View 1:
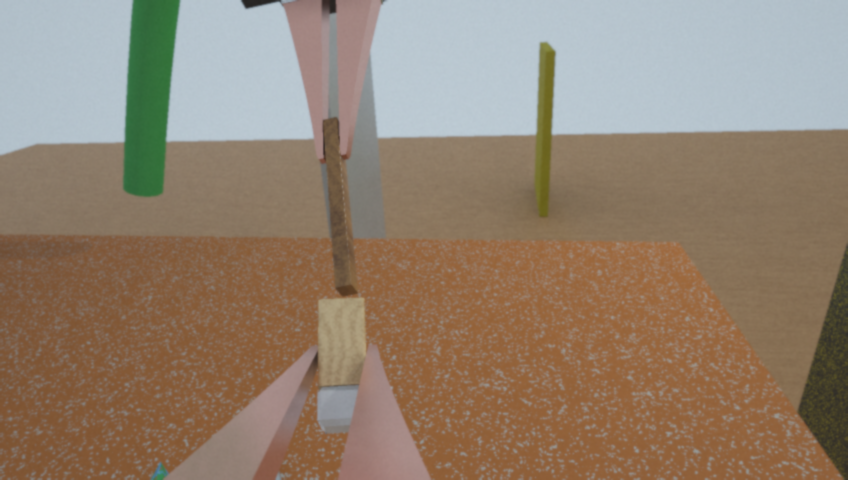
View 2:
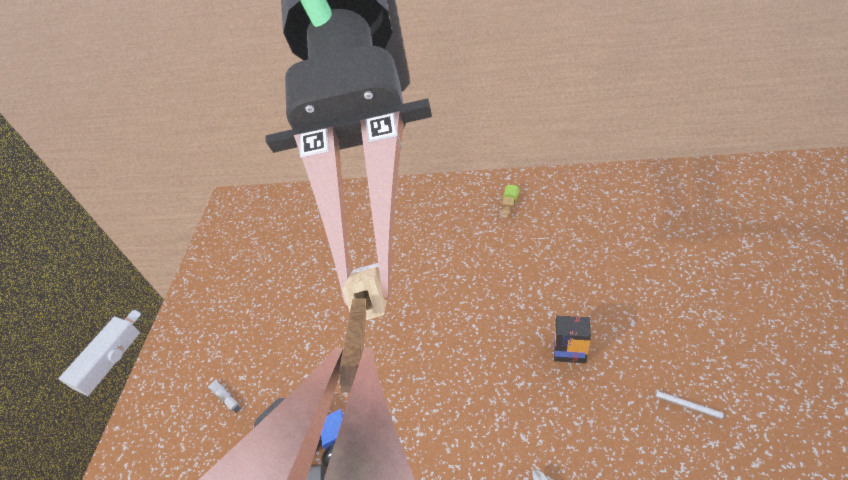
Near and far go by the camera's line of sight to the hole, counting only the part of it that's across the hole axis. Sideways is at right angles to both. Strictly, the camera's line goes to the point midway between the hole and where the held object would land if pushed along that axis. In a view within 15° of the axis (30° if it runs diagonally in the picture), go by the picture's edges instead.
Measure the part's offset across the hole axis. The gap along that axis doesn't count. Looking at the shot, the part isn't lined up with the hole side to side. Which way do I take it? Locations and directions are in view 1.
Left
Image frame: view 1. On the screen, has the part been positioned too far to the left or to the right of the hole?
It has been positioned too far to the right.
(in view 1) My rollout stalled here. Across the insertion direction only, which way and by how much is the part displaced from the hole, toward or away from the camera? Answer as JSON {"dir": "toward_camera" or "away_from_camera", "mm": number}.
{"dir": "away_from_camera", "mm": 0.8}
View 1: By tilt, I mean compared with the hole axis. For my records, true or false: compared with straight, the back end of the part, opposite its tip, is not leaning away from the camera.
False
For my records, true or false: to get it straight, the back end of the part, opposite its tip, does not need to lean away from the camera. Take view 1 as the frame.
True
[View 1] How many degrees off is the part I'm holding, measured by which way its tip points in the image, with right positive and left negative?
3°
